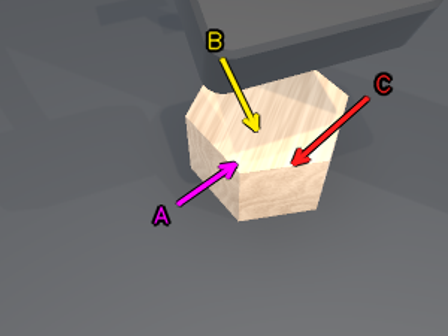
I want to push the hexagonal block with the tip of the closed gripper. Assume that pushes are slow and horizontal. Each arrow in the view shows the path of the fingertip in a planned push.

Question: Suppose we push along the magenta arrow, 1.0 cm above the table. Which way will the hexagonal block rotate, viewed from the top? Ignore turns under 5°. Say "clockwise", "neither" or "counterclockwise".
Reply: neither
